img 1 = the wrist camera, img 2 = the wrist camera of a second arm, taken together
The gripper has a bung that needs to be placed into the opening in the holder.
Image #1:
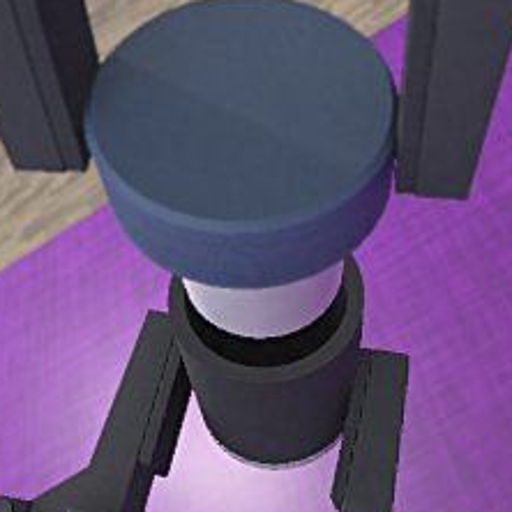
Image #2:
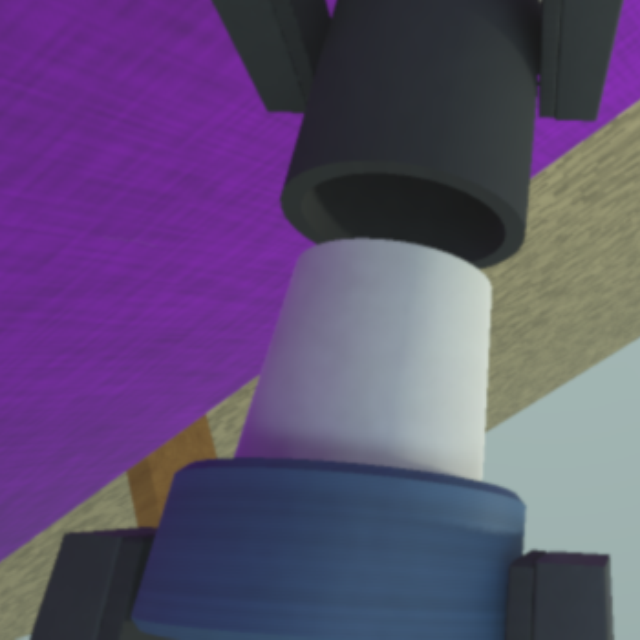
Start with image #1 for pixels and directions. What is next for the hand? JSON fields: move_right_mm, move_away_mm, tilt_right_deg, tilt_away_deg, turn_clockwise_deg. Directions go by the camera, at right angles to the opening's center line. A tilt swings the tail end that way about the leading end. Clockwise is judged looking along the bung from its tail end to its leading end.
{"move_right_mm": 0.0, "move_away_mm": -0.1, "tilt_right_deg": 0, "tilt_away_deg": 0, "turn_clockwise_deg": 0}
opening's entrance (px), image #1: (266, 293)
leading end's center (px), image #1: (263, 267)
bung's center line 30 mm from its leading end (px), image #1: (249, 147)
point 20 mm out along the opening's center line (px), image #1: (258, 226)
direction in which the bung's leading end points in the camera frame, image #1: [-0.05, 0.50, 0.86]
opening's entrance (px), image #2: (405, 225)
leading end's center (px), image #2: (395, 281)
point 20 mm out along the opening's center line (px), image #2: (379, 370)
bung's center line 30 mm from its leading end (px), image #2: (350, 533)
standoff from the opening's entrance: 8 mm
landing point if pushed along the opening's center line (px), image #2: (405, 226)
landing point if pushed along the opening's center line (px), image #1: (266, 292)
